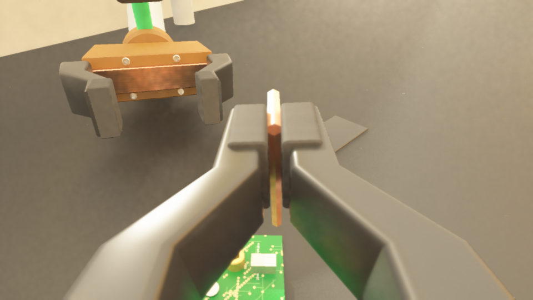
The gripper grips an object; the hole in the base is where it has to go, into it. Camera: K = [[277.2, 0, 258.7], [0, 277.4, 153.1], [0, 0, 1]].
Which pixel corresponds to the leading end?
(276, 222)
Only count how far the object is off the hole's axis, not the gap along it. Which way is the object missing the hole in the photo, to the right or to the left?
It's missing it to the right.
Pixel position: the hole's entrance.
(234, 255)
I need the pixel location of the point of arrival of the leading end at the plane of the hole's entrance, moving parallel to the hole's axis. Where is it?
(275, 251)
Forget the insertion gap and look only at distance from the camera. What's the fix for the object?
Move it toward the camera.
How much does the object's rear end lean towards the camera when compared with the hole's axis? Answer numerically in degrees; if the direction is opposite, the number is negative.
6
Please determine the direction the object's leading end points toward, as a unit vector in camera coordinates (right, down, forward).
[0.06, 0.74, 0.66]
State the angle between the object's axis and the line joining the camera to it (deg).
34
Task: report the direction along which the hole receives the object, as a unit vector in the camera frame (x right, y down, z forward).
[0.01, 0.81, 0.59]
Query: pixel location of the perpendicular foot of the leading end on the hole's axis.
(231, 226)
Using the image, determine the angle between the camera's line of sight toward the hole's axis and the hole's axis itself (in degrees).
34
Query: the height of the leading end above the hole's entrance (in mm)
19.3
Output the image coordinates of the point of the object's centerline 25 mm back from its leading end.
(275, 180)
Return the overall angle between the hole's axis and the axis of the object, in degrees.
6
